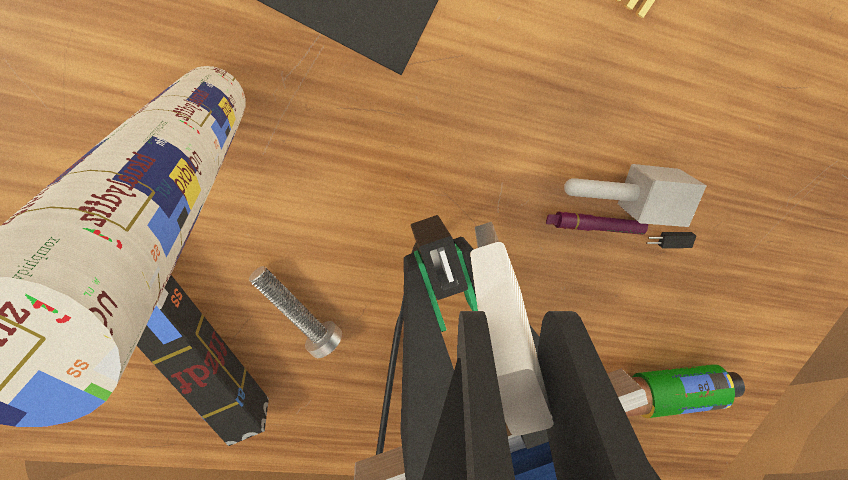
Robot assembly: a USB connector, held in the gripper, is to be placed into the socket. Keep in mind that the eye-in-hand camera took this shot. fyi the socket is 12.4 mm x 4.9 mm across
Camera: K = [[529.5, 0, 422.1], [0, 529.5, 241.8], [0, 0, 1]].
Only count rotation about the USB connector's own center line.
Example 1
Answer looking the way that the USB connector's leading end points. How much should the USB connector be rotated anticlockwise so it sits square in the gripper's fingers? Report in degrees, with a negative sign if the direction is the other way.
-21

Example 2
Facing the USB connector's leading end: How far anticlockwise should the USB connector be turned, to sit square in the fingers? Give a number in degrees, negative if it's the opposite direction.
21

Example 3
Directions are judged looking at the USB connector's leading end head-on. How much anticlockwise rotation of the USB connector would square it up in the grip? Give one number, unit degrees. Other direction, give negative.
21

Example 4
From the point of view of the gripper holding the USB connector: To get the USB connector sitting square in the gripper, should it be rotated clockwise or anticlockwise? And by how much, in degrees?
Clockwise, 21 degrees
